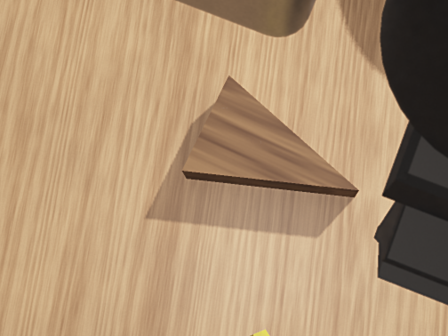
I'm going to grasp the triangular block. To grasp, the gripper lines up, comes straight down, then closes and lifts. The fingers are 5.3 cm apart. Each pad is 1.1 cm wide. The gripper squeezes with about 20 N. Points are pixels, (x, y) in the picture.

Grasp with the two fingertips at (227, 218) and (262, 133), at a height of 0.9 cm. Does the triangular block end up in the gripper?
No.
